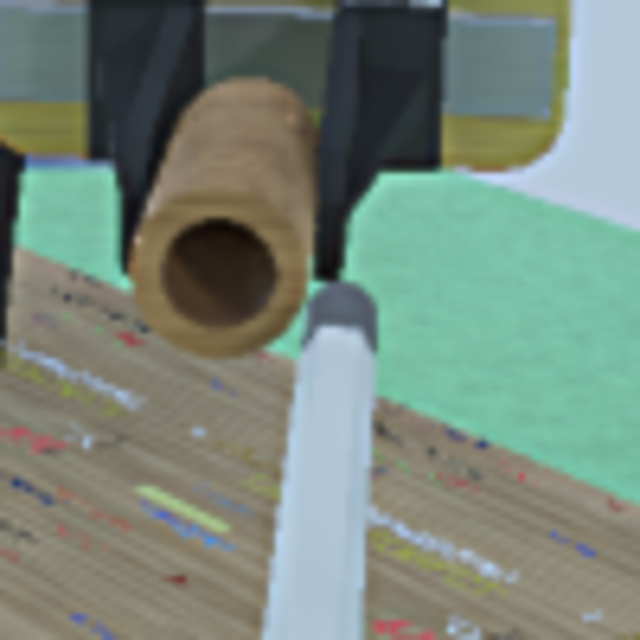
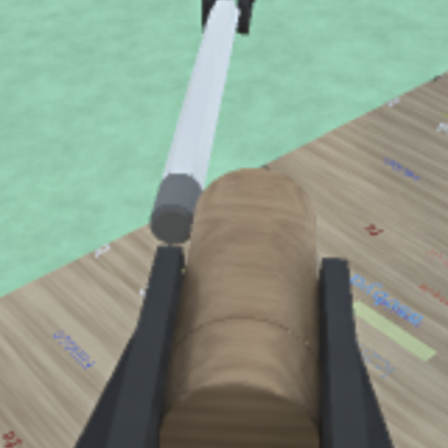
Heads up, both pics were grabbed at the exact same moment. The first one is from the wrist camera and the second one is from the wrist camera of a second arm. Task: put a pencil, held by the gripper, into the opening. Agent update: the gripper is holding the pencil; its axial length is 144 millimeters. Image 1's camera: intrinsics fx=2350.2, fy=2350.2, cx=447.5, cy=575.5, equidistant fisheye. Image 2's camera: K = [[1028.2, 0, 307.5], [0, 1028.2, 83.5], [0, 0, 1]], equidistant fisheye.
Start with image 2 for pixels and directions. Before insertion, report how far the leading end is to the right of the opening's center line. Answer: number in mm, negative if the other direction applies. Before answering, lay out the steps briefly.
Leading end at (172, 227), opening at (255, 221)
Gap along the axis ≈ 1.5 mm
Pushed straight in, it lands at (171, 231)
Its miss has a component of 81.7 px to the left
Scale that way ≈ 5.66 px/mm
Offset = 81.7 / 5.66 = 14.4 mm
Answer: -14.4
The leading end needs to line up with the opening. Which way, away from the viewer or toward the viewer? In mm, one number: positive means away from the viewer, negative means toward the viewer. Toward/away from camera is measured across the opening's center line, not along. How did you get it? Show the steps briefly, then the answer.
Image 2: leading end at (172, 227), opening at (255, 221)
Image 1: leading end at (341, 311), opening at (218, 274)
Let g be the gap along the axis, d the offset away from image 2's camera, and s the offset to the right in image 2
s ≈ -14.4 mm
In image 2 it looks -2.3 mm out along the axis: 0.52 g - 0.85 d - 0.06 s = -2.3
In image 1 it looks 0.9 mm out along the axis: 0.32 g + 0.91 d + 0.27 s = 0.9
Solving: g = 1.6 mm, d = 4.7 mm
Answer: -4.7
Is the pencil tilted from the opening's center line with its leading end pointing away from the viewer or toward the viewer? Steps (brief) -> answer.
Leading end at (172, 227)
50 mm back along its center line: (198, 117)
If it were straight, that would be at (197, 108)
The difference has a component of 9.0 px away from the viewer
At about 4.04 px/mm, that's 9.0 / 4.04 = 2.2 mm
Its tail end leans asin(2.2 / 50) = 3° that way, so its leading end points toward the viewer
Answer: toward
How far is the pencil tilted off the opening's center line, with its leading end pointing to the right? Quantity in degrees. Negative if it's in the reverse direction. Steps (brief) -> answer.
Leading end at (172, 227)
50 mm back along its center line: (198, 117)
If it were straight, that would be at (197, 108)
The difference has a component of 2.6 px to the right
At about 4.48 px/mm, that's 2.6 / 4.48 = 0.6 mm
Its tail end leans asin(0.6 / 50) = 1° that way, so its leading end points to the left
Answer: -1
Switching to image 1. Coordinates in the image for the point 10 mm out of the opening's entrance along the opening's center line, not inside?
(212, 301)
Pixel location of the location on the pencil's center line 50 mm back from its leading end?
(324, 495)
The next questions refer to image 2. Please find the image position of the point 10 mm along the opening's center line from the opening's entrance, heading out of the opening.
(257, 192)
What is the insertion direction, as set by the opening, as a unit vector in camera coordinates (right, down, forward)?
[0.01, 0.40, -0.91]
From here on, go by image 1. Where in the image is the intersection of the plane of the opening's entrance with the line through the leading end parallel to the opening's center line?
(342, 307)
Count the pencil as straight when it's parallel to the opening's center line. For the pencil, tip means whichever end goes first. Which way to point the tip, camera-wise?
Away from the camera.
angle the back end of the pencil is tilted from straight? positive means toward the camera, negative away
-3°
